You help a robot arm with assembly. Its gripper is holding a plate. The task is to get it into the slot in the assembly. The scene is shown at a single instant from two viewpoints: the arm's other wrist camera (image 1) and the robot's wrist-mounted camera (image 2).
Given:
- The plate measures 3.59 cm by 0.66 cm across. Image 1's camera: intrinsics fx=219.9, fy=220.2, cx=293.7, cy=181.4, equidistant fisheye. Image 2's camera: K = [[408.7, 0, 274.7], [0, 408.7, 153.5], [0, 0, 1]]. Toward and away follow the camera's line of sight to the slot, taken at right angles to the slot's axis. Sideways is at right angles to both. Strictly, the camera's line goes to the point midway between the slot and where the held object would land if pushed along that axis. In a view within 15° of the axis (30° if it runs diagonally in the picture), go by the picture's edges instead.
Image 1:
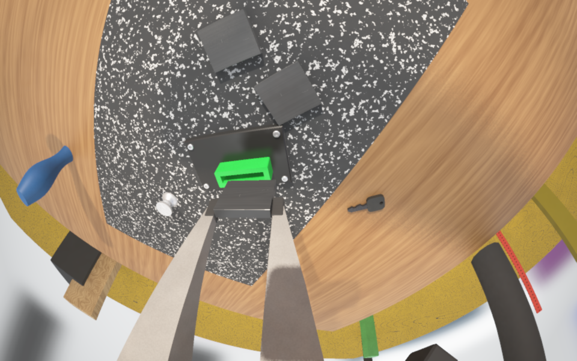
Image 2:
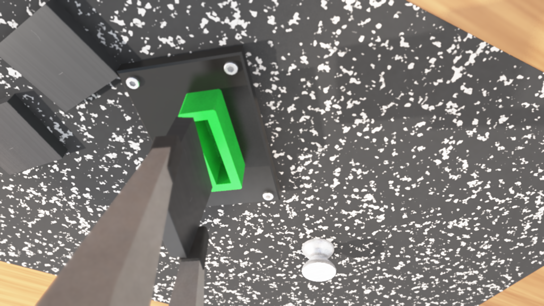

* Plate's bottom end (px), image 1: [251, 183]
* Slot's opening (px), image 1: [242, 177]
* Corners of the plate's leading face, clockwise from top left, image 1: [228, 180], [275, 179], [276, 187], [229, 188]
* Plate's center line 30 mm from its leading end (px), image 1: [243, 208]
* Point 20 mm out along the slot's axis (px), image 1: [236, 193]
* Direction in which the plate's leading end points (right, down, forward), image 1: [0.02, -0.51, 0.86]
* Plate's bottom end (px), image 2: [195, 154]
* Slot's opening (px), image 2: [212, 154]
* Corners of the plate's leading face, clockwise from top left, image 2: [176, 116], [193, 116], [212, 187], [197, 186]
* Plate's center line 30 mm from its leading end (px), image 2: [170, 213]
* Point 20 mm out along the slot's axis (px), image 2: [204, 188]
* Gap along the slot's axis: 12 mm
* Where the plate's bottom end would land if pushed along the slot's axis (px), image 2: [201, 135]
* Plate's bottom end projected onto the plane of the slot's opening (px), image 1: [254, 174]
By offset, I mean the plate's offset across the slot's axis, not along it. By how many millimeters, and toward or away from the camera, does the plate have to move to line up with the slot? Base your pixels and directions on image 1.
7 mm away from the camera.
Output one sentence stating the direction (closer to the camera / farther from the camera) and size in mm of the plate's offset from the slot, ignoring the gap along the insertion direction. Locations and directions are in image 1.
The plate is 7 mm closer to the camera.
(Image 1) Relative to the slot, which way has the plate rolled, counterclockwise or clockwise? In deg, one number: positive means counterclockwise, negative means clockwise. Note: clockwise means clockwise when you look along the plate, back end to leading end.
-5
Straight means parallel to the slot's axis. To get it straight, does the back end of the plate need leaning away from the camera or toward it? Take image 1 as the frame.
Away from the camera
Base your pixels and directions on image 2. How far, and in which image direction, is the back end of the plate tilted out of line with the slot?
5° to the left
